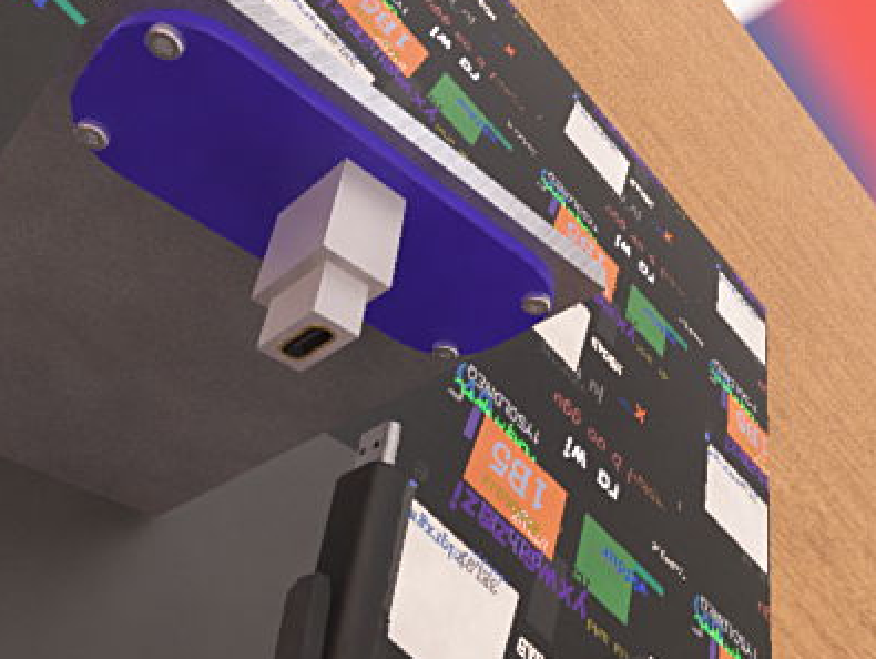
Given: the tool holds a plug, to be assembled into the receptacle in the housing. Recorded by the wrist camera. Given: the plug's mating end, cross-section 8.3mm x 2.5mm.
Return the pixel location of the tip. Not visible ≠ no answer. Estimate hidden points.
(381, 429)
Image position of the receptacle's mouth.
(306, 342)
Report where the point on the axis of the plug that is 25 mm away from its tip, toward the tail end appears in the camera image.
(343, 614)
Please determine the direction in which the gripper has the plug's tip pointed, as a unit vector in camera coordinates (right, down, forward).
[0.14, -0.77, 0.62]
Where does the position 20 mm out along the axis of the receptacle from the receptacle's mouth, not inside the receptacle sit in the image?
(268, 492)
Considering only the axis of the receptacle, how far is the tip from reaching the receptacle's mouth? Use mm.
1 mm
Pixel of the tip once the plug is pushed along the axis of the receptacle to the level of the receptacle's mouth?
(382, 422)
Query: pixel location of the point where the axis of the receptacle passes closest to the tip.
(304, 350)
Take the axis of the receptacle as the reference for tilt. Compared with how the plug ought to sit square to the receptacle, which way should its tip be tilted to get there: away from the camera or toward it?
Away from the camera
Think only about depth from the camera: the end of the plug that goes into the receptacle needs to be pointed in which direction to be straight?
Away from the camera
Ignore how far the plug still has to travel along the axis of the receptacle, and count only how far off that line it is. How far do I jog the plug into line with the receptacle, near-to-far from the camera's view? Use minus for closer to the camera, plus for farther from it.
-17 mm
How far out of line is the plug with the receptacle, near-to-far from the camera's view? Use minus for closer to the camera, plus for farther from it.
+17 mm
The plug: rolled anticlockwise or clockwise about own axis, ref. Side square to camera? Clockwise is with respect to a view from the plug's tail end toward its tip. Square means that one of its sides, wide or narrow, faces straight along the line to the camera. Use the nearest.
Clockwise
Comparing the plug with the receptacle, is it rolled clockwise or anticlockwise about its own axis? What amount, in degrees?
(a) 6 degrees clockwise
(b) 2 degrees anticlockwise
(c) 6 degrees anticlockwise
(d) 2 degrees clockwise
c
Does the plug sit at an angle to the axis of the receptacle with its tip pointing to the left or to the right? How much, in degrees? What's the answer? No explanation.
Right, 2 degrees
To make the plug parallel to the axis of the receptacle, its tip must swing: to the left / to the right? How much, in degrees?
Left, 2 degrees
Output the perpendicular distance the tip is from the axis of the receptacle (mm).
21 mm
